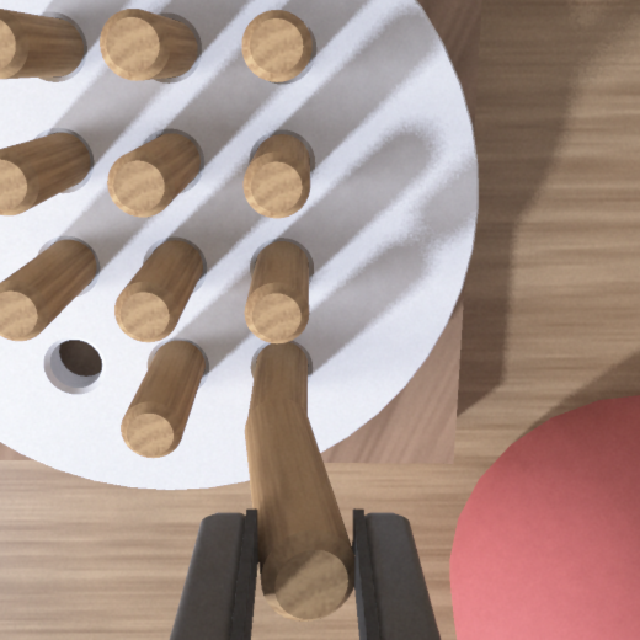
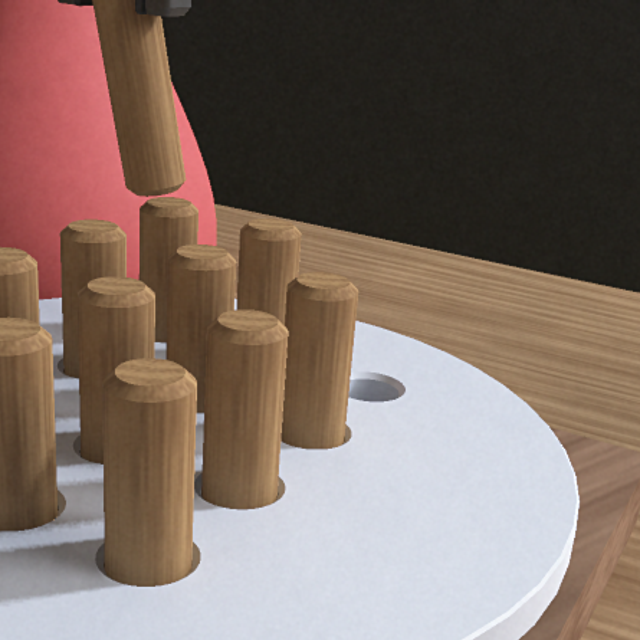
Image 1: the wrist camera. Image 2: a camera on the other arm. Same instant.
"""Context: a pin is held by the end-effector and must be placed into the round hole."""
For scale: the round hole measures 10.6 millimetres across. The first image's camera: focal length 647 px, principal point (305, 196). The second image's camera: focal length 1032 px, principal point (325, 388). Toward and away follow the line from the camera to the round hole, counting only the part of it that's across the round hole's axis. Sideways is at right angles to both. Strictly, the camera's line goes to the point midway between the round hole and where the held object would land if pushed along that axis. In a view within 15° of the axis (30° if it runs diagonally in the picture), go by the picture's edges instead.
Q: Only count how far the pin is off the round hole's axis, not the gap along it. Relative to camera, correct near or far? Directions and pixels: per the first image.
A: Far
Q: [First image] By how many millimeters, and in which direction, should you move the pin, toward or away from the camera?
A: 19.6 mm away from the camera
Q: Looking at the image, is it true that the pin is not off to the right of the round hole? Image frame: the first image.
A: No
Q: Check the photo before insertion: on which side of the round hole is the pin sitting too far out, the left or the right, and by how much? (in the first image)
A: The right, 37.2 mm
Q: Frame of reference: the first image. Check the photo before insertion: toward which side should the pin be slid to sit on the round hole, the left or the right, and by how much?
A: The left, 37.2 mm
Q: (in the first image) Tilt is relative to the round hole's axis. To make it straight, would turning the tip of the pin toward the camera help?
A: Yes
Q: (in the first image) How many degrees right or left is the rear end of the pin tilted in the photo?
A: 5° right.
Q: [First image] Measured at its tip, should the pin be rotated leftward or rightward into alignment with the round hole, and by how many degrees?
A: Rightward, 5°
